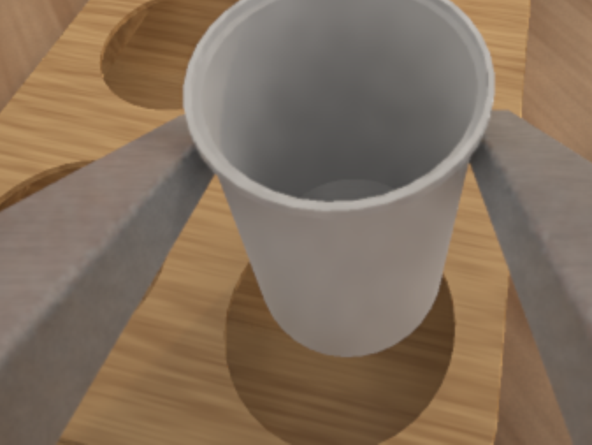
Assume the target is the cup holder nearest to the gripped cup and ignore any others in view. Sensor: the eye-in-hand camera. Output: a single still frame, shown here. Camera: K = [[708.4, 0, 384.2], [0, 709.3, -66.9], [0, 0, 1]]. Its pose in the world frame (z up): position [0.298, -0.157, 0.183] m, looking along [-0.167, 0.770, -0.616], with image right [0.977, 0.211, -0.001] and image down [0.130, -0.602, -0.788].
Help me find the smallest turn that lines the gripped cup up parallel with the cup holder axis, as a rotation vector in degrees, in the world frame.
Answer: [0, 0, 0]
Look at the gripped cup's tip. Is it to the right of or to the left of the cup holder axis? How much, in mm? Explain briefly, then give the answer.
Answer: Tip at x=351, y=258, cup holder at x=340, y=316
Gap along the axis ≈ 8.2 mm
Pushed straight in, it lands at x=352, y=277
Its miss has a component of 14.7 px right
Scale that way ≈ 4.64 px/mm
Offset = 14.7 / 4.64 = 3.2 mm
=> Right, 3.2 mm
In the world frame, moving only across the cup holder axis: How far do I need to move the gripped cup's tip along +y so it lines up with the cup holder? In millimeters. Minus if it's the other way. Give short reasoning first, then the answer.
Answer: Move right ≈ -3.2 mm, along [0.95, 0.32, 0.00]
Move to the far side ≈ -8.1 mm, along [-0.32, 0.95, 0.00]
y: -3.2 × 0.32 + -8.1 × 0.95 = -8.7 mm
=> -8.7
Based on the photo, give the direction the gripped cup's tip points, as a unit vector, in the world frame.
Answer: [0.00, 0.00, -1.00]
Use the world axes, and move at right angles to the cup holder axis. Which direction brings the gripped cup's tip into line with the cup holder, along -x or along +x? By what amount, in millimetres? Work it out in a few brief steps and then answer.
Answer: Move right ≈ -3.2 mm, along [0.95, 0.32, 0.00]
Move to the far side ≈ -8.1 mm, along [-0.32, 0.95, 0.00]
x: -3.2 × 0.95 + -8.1 × -0.32 = -0.4 mm
=> -x, 0.4 mm
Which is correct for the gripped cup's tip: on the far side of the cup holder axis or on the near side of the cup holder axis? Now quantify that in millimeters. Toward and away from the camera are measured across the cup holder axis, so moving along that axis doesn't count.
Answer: Far side, 8.1 mm
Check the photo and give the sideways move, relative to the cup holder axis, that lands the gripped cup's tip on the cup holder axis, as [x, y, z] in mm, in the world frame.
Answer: [-0.4, -8.7, 0.0]
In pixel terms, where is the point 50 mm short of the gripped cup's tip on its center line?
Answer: x=342, y=109
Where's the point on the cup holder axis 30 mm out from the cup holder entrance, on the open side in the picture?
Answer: x=334, y=243
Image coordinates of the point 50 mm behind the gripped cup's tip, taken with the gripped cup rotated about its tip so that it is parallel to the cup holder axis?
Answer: x=342, y=109
